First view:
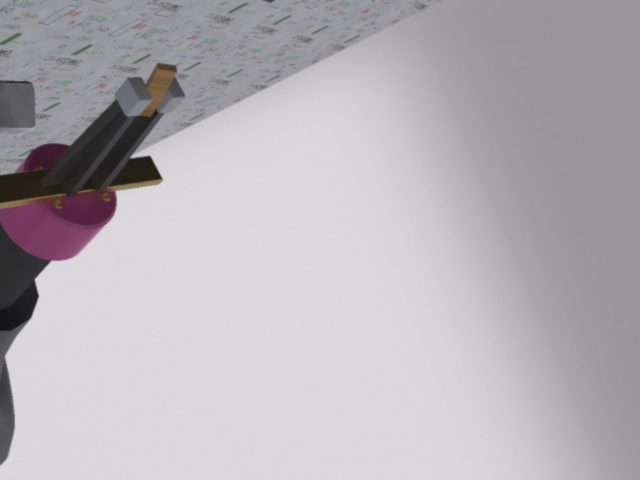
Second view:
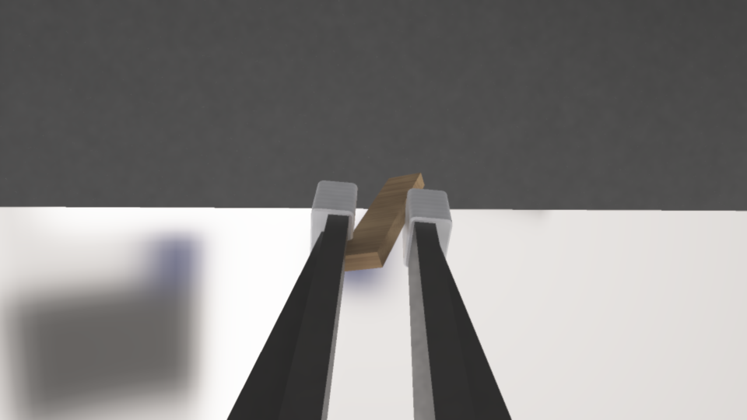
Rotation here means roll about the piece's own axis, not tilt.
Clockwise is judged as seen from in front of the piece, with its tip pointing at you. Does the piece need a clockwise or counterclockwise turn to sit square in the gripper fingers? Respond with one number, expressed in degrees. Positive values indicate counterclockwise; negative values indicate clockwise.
23
